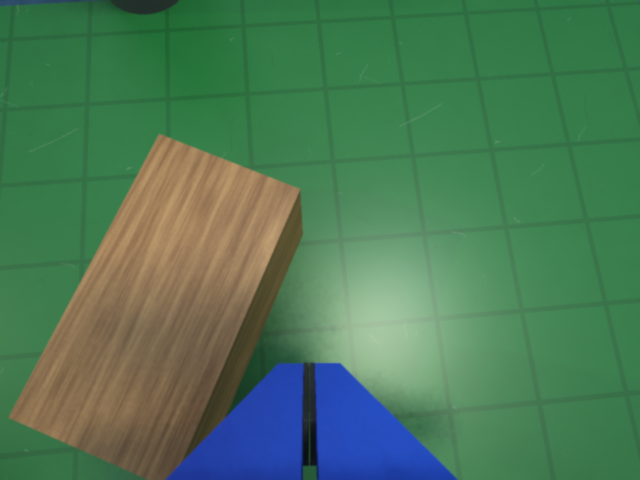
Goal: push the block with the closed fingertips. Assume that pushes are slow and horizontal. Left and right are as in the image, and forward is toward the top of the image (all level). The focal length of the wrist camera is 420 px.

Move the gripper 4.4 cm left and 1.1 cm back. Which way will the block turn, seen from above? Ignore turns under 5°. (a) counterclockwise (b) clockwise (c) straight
b
